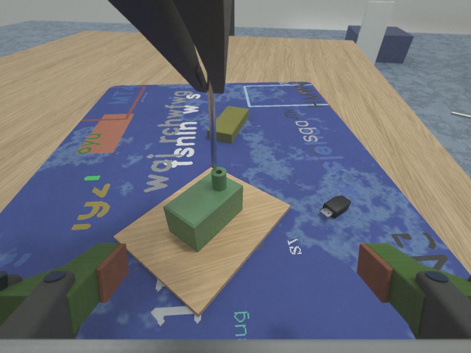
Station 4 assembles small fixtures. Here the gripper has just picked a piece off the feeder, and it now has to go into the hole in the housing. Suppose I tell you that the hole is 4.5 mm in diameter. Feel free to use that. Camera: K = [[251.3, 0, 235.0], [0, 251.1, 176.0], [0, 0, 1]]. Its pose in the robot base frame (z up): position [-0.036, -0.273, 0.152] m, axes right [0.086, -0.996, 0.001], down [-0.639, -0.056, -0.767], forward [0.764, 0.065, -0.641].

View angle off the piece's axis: 56°
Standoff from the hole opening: 1.9 mm
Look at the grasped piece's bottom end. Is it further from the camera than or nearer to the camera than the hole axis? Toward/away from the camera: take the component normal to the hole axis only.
Further
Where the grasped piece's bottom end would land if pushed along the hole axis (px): (214, 168)
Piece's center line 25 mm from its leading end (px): (212, 133)
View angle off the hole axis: 51°
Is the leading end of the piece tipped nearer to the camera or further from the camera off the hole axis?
Nearer
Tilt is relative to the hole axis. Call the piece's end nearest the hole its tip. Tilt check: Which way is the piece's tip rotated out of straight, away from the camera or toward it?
The tip is rotated 3° toward the camera.
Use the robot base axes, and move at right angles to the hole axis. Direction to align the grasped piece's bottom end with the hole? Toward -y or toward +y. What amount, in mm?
-y, 3.3 mm
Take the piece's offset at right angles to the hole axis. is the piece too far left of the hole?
yes
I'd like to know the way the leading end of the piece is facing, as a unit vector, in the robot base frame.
[-0.06, 0.01, -1.00]
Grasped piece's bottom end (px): (214, 166)
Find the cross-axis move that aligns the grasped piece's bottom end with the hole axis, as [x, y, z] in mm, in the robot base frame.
[-2.6, -3.3, 0.0]
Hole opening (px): (218, 171)
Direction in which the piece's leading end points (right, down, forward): [-0.02, 0.80, 0.59]
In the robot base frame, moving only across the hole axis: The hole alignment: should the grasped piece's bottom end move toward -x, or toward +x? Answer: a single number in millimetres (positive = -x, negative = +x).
2.6
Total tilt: 3°
